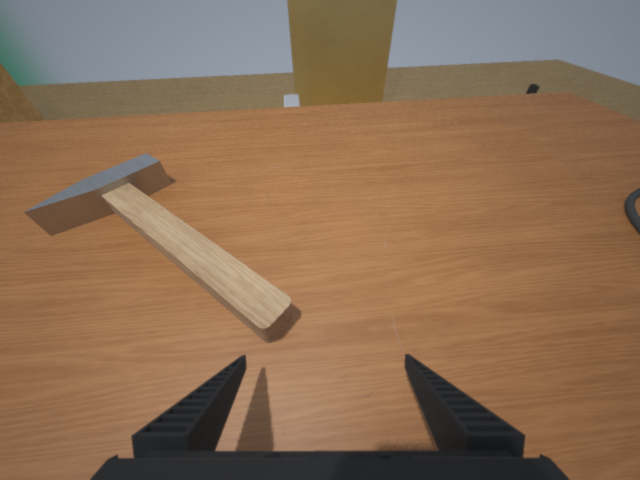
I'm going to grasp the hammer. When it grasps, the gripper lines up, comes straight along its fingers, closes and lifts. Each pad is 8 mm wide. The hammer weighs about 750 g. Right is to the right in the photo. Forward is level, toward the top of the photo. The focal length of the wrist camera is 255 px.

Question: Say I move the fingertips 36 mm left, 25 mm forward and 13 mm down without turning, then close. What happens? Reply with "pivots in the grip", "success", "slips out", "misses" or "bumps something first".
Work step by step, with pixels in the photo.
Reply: Open fingertips: (203, 328) and (335, 327)
Their height above the table: 11 mm
Way in: clear.
The fingers overlap it by 11 mm from their tips.
They meet a corner or a slope.
That's too steep for friction to hold.
Answer: slips out

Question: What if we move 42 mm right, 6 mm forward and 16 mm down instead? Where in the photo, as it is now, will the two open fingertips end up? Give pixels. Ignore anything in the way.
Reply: (322, 359) and (465, 358)

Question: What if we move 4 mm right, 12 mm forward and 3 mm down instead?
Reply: (258, 343) and (406, 341)

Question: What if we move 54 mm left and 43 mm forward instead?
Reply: (179, 294) and (309, 293)
